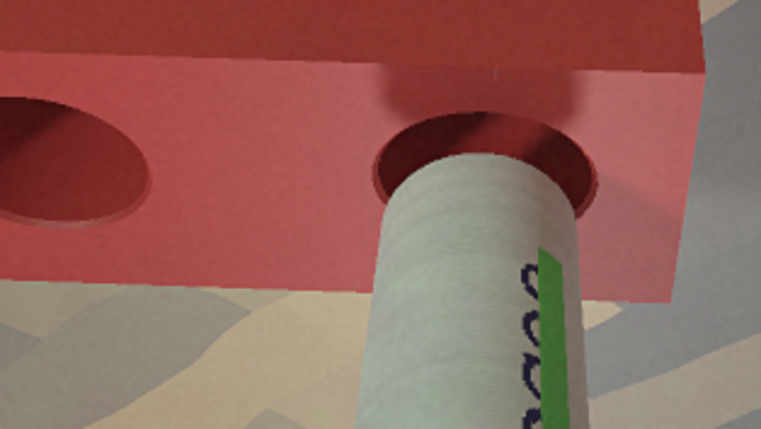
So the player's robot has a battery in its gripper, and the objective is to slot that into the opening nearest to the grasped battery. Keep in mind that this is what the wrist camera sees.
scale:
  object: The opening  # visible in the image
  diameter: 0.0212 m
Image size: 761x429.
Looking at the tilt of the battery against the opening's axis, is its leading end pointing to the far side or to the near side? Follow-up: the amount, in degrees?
far side, 18.0°
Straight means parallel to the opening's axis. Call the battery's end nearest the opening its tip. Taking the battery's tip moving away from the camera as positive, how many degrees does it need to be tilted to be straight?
-18.0°
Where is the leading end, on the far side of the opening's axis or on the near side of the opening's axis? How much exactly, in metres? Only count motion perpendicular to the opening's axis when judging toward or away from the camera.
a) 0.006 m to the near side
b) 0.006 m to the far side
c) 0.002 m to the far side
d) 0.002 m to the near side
d
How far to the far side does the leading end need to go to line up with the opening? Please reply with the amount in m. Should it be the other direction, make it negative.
0.002
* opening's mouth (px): [484, 181]
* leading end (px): [479, 232]
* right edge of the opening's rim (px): [591, 187]
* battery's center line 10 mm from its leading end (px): [476, 312]
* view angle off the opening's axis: 56.6°
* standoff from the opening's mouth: 0.007 m
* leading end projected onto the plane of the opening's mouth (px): [483, 169]
